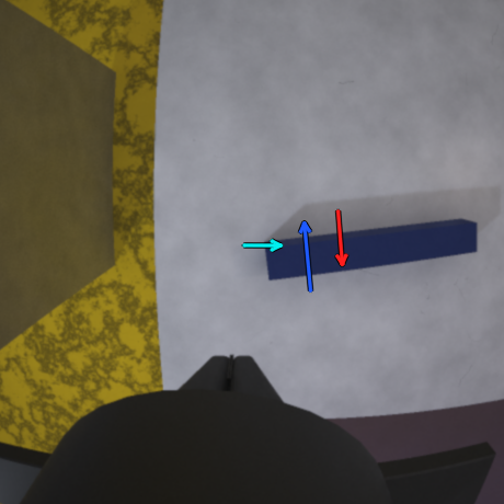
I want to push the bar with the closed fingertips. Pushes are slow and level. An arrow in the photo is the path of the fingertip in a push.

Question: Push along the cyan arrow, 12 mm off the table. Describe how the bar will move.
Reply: It slides along with almost no turn.
